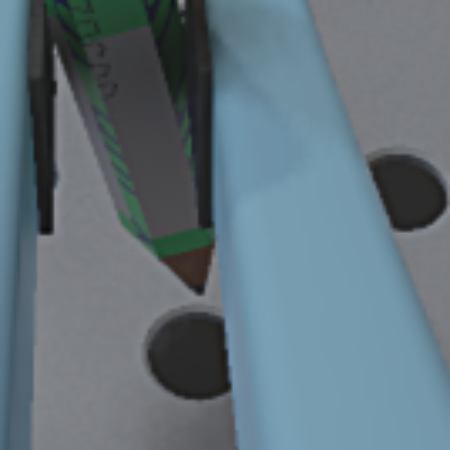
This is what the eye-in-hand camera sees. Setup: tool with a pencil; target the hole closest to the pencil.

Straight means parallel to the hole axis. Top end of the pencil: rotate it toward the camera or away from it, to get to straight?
Away

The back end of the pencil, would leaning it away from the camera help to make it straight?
Yes

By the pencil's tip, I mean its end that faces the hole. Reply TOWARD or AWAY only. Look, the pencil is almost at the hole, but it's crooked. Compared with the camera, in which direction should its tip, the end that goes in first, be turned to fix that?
TOWARD

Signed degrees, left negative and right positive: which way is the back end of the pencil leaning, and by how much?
-8°

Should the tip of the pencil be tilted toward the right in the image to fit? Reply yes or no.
no

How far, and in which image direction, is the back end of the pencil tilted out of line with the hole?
8° to the left
